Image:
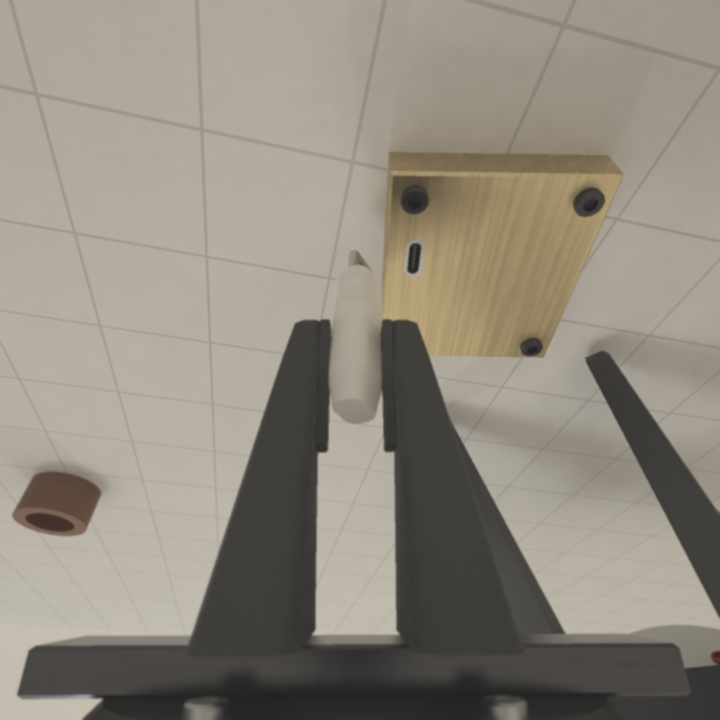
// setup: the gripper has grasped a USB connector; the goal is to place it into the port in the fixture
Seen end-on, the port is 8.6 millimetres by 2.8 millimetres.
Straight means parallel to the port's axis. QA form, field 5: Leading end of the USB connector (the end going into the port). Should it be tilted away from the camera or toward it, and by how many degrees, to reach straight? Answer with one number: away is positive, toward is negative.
5°
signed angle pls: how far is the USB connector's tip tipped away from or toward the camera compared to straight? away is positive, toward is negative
-5°
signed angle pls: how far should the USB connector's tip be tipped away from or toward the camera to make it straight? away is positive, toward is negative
+5°
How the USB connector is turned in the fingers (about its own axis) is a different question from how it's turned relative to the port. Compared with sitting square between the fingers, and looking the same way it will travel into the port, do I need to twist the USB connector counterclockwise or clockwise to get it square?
clockwise
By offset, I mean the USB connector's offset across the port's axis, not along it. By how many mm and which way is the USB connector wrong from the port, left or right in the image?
12.5 mm left
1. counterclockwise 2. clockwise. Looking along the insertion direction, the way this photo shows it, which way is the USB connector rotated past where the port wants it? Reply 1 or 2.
1
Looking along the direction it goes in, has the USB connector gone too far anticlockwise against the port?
Yes
